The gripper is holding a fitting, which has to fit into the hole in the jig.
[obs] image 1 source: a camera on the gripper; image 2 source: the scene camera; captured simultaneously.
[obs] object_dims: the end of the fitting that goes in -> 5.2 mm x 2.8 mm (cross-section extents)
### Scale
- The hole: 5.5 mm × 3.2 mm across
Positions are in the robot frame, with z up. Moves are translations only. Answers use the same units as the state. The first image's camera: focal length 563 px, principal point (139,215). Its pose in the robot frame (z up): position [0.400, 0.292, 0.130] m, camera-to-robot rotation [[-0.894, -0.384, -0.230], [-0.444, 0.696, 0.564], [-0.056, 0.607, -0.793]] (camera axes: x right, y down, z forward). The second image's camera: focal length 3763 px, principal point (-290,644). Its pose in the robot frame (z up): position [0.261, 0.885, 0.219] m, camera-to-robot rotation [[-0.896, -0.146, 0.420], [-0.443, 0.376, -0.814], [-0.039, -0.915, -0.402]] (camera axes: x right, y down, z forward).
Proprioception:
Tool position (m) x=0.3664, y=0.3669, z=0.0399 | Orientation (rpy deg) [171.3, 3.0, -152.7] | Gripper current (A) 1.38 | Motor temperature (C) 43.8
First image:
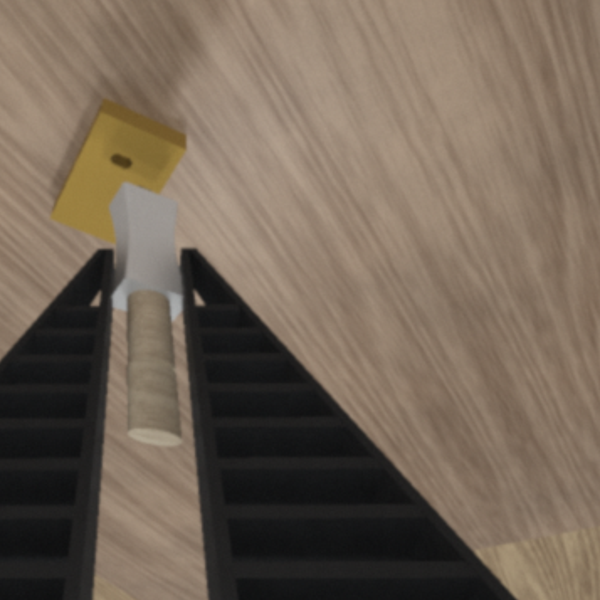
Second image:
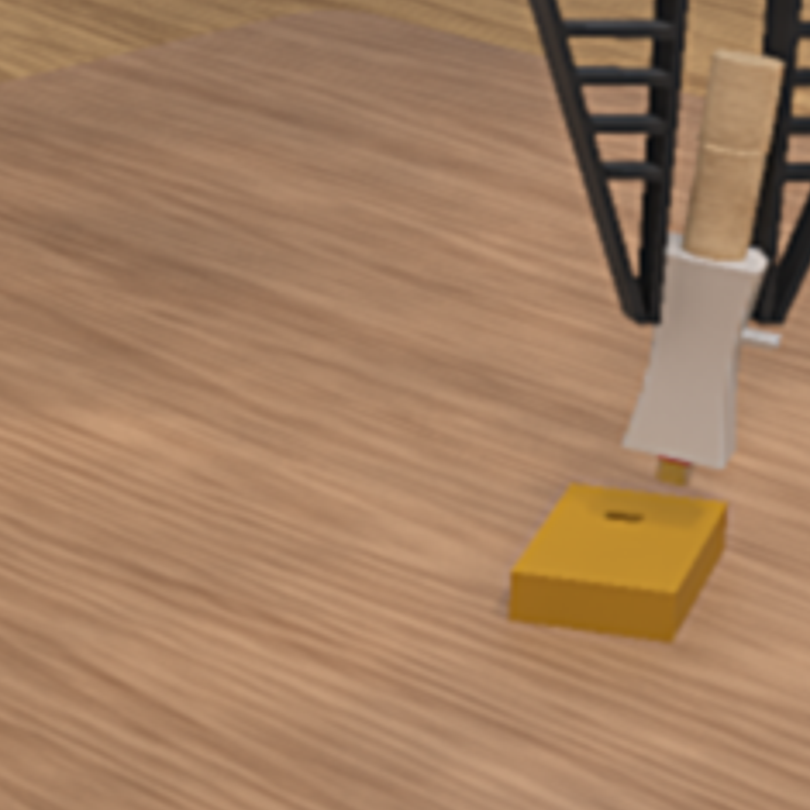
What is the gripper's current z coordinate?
0.0399 m
